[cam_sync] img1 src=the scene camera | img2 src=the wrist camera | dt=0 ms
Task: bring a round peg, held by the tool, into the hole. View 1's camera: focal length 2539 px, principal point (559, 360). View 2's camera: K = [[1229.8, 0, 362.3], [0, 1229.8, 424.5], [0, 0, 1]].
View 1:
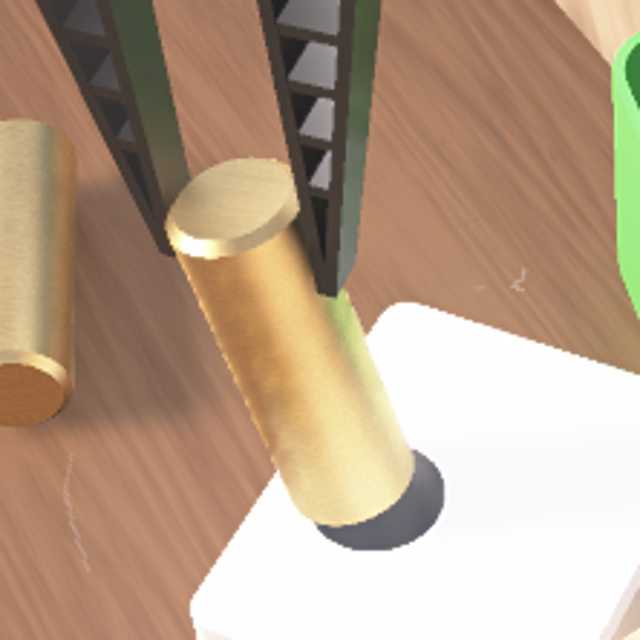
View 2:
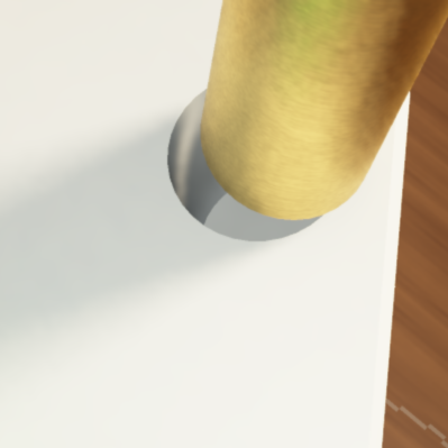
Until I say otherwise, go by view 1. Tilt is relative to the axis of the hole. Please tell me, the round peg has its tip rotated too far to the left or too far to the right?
Too far to the right.
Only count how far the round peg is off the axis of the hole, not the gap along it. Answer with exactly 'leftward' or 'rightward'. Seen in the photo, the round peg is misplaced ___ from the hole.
leftward
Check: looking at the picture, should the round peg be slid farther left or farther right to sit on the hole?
Farther right
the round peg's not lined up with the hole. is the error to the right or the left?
to the left
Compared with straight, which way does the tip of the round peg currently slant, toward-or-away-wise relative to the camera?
Toward the camera
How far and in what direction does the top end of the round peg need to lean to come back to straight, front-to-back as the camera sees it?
6° toward the camera
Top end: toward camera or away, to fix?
toward
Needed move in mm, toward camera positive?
1.8 mm
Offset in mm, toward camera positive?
-1.8 mm
